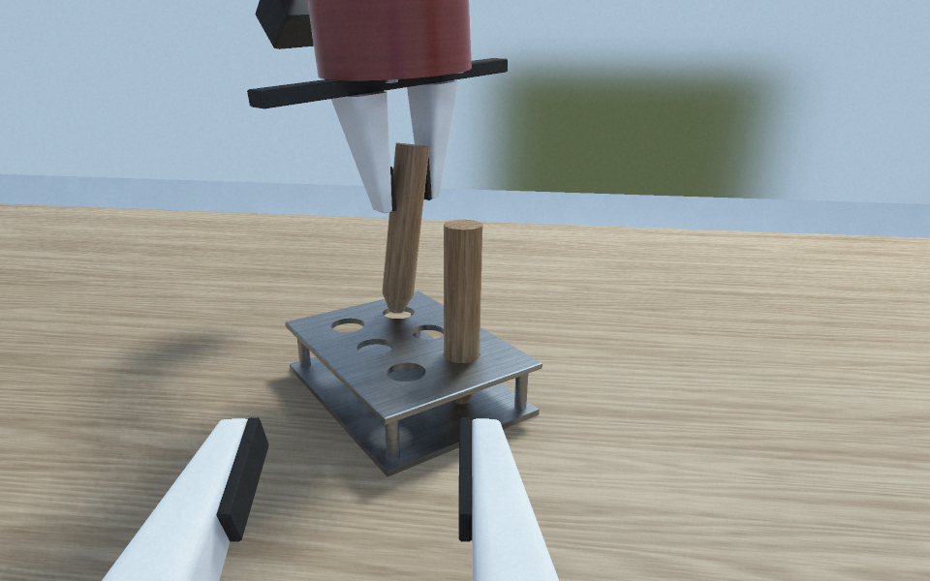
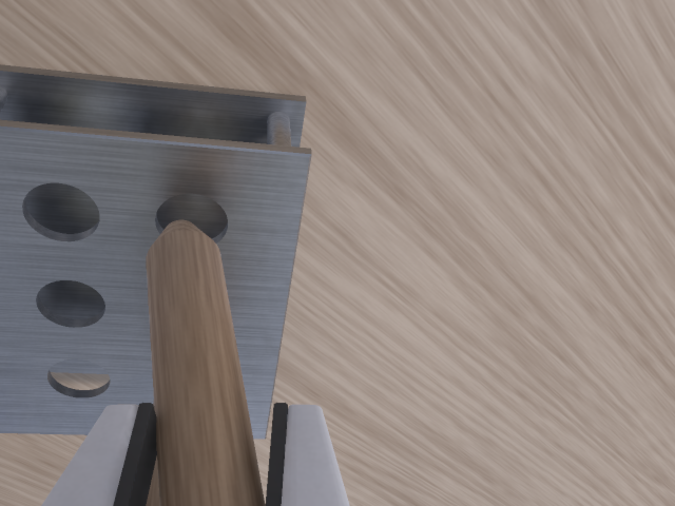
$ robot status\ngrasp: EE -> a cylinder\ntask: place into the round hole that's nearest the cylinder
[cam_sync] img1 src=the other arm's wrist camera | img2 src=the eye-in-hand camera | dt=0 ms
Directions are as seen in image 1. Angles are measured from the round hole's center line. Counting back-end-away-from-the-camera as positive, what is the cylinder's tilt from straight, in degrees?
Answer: 5.0 degrees

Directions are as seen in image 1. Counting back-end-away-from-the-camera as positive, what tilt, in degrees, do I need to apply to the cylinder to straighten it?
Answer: -5.0 degrees

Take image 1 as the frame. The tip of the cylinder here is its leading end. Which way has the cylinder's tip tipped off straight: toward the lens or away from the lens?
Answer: Toward the lens, by 5.0°.

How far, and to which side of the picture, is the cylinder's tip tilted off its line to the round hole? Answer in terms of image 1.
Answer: 7.0° to the left

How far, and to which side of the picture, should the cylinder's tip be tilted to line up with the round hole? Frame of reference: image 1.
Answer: 7.0° to the right

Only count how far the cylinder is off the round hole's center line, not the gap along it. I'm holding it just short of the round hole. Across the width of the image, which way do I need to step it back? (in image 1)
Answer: To the right.

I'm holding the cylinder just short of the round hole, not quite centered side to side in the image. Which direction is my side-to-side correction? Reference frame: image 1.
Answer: Rightward.

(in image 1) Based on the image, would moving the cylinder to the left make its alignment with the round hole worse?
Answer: Yes

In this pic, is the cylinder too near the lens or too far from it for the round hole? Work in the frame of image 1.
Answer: Too near

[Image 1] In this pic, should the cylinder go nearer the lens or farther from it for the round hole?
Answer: Farther

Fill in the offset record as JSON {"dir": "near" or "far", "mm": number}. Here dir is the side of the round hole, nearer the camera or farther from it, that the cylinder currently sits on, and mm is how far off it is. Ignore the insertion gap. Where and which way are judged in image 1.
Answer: {"dir": "near", "mm": 2.3}
